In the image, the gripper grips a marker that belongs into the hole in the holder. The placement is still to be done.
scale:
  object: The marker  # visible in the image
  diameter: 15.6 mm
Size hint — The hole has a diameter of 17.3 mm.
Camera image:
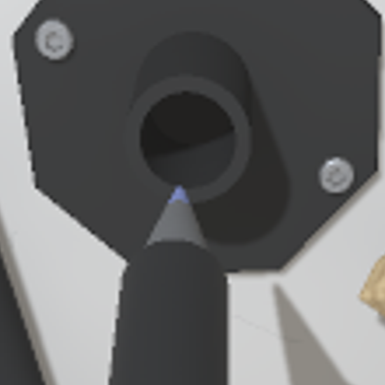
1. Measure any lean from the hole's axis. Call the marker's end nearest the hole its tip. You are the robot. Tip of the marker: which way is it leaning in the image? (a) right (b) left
b

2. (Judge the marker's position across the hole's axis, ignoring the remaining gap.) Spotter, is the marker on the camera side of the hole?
Yes
